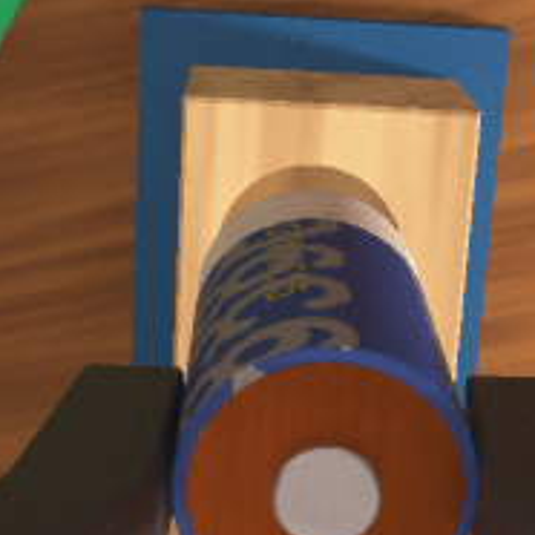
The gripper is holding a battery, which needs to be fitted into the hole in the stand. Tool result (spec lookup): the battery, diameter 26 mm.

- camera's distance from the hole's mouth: 20.6 cm
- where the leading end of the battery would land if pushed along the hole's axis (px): (297, 203)
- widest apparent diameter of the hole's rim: 186 px
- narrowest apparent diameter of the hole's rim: 176 px
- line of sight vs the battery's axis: 19 deg
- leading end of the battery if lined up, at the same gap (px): (321, 356)
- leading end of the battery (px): (308, 294)
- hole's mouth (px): (308, 255)
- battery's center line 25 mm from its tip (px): (315, 376)
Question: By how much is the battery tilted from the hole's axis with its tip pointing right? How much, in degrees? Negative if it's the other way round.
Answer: 0
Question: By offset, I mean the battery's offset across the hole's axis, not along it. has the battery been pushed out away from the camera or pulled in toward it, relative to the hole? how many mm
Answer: pulled in toward the camera, 8.0 mm
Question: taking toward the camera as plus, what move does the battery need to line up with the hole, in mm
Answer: -8.0 mm
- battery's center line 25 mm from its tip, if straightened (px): (317, 373)
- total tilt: 1 deg
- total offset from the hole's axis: 8.1 mm
